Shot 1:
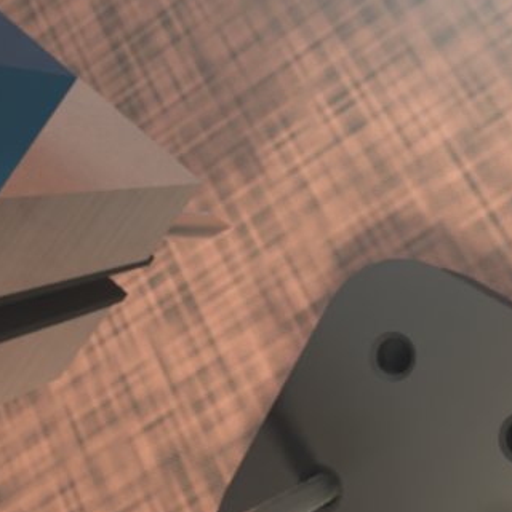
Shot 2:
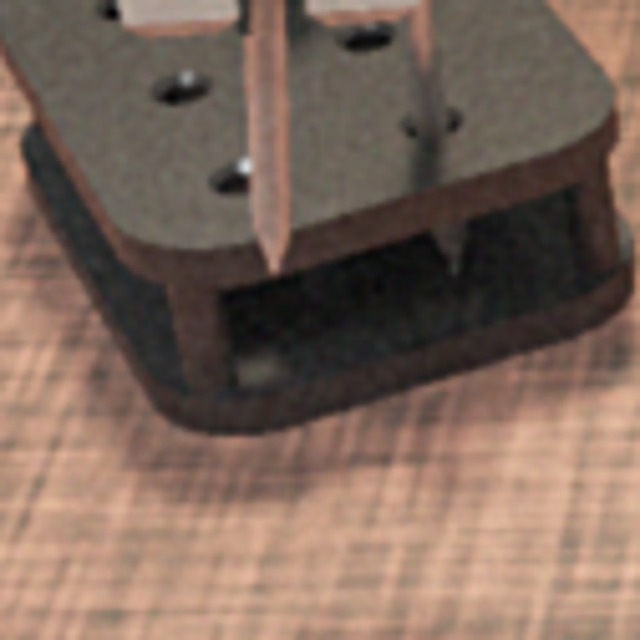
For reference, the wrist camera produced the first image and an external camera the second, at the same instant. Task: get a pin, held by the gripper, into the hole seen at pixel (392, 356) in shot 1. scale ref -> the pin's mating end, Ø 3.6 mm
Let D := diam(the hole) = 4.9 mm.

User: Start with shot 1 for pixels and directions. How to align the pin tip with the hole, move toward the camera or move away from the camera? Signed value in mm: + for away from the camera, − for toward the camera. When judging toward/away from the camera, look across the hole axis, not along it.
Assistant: -23
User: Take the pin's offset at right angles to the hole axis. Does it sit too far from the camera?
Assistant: Yes.
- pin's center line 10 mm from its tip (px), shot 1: (183, 225)
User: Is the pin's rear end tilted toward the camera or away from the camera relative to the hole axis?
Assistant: away
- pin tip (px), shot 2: (275, 270)
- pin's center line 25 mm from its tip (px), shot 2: (264, 31)
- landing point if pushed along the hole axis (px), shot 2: (285, 326)
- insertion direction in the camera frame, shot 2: [0.03, 0.83, 0.55]
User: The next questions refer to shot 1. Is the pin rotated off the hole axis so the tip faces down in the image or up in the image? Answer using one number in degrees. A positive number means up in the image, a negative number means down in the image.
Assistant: 5.6
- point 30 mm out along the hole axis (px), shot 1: (299, 371)
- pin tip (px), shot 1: (229, 227)
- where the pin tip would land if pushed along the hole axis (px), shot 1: (250, 232)
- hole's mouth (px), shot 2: (241, 178)
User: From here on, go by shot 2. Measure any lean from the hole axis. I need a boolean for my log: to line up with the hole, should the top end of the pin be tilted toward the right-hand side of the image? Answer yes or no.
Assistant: no
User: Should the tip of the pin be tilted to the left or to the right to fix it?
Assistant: The tip should be tilted to the right.
